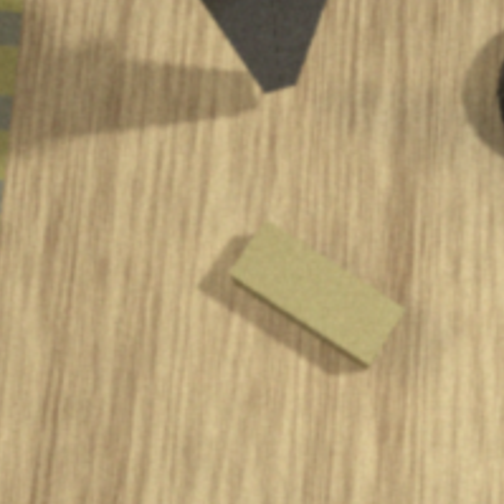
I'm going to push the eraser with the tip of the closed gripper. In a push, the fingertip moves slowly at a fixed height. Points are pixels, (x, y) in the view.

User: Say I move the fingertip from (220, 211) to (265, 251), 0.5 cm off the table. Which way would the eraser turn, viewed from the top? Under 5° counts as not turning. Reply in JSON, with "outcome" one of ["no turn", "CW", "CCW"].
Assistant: {"outcome": "no turn"}
